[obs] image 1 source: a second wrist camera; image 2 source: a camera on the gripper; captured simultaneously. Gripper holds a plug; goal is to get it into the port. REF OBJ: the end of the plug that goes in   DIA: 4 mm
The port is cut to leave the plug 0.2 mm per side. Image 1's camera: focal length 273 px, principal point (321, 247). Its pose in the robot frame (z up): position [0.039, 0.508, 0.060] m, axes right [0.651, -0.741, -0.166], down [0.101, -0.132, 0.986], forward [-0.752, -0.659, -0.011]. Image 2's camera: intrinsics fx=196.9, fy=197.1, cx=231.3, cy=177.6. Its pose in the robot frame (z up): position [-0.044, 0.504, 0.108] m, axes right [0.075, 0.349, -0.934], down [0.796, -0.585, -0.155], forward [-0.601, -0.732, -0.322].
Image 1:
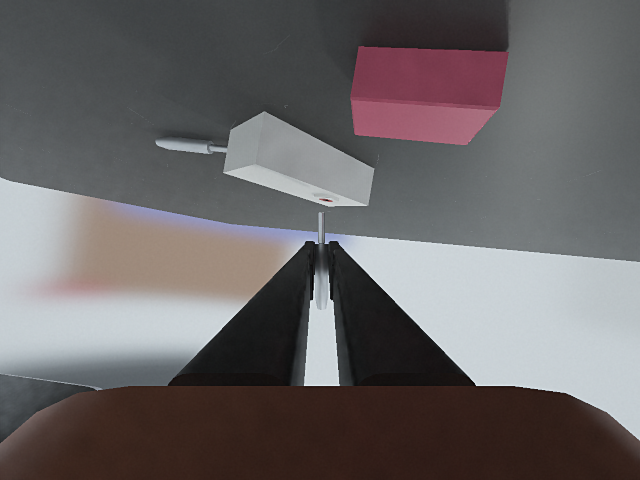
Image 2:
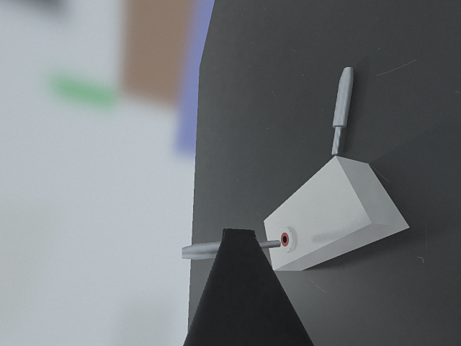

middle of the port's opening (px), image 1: (326, 200)
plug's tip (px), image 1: (321, 212)
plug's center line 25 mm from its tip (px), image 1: (321, 256)
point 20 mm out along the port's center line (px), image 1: (320, 233)
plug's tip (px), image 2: (279, 243)
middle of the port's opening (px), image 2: (284, 239)
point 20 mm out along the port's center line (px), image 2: (256, 237)
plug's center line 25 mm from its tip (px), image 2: (238, 247)
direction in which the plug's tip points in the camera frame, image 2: [0.96, 0.00, 0.26]
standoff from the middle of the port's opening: 8.7 mm
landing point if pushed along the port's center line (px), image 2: (292, 244)
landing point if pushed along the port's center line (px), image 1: (324, 197)
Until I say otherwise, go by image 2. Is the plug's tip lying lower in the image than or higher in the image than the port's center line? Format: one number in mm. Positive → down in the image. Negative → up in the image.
2.5
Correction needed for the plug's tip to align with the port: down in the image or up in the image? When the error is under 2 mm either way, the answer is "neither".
up
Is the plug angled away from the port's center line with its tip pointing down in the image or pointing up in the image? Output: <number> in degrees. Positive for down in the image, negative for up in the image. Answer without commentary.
-8
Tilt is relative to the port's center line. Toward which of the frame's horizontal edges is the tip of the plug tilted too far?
Toward the top edge
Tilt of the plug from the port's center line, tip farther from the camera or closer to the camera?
closer
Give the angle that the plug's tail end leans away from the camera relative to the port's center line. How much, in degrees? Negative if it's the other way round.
6
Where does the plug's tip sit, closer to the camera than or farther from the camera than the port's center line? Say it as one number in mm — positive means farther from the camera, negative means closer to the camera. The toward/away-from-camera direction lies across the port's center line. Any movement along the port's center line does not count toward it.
-7.4
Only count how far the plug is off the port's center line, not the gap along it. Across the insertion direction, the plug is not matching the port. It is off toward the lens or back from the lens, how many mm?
Toward the lens, 7.4 mm.
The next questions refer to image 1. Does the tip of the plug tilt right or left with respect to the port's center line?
left
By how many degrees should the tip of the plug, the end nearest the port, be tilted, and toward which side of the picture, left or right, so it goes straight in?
10° to the right
